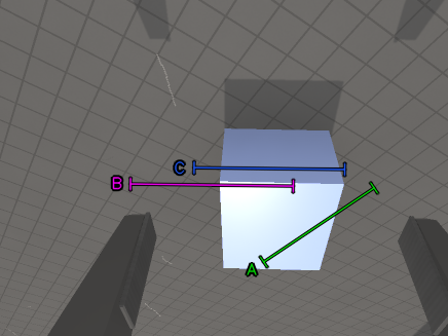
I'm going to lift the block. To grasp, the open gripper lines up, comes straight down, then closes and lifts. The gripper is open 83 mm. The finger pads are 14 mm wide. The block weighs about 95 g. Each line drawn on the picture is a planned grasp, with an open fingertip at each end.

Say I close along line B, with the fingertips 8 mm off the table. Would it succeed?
No
